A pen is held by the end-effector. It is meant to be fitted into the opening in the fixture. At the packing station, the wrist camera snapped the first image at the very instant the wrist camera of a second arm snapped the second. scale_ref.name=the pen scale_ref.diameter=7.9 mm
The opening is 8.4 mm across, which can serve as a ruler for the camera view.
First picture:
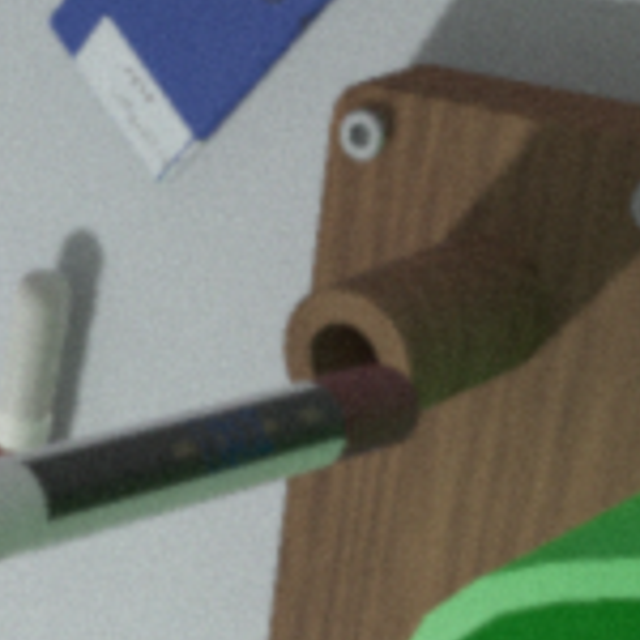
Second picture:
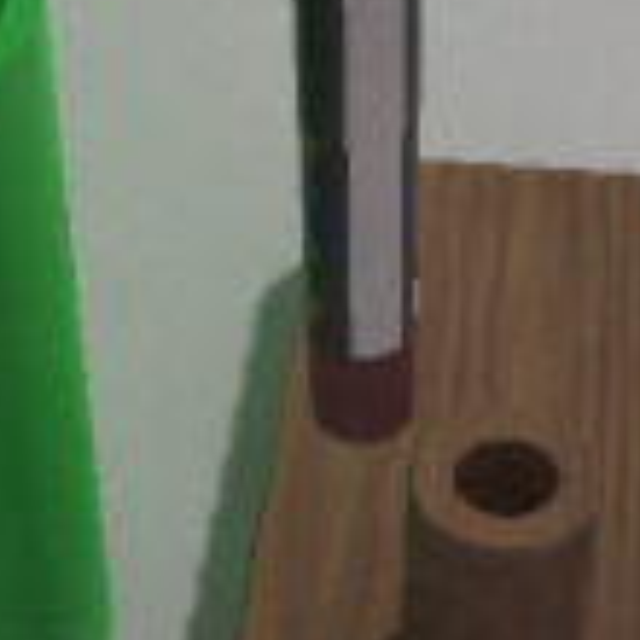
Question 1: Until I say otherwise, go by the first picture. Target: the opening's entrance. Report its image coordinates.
(343, 361)
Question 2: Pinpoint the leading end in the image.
(387, 403)
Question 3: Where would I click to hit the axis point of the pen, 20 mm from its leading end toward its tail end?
(242, 443)
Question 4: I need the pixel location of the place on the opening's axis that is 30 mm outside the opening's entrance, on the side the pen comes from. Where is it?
(128, 451)
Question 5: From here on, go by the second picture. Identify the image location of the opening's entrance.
(506, 477)
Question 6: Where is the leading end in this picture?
(362, 410)
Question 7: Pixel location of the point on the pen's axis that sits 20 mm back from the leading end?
(360, 233)
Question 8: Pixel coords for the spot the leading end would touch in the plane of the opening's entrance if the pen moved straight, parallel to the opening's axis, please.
(361, 485)
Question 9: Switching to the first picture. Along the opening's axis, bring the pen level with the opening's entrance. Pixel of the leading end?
(446, 378)
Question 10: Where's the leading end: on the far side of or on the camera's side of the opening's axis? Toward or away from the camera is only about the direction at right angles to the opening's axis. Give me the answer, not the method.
camera's side
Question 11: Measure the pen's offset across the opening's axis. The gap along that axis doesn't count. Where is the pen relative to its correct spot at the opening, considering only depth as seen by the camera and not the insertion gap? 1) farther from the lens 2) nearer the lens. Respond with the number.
2
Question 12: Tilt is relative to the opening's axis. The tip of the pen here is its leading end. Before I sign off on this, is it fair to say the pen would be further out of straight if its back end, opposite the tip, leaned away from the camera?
No
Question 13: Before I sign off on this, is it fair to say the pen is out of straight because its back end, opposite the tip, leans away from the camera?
No
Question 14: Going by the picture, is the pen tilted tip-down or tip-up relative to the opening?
tip-down
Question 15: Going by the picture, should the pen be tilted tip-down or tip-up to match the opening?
tip-up
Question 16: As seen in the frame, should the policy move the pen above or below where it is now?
Above
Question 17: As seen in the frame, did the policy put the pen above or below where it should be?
Below
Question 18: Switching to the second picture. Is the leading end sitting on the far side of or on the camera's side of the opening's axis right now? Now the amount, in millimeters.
2 mm to the camera's side
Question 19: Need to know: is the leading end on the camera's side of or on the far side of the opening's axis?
camera's side
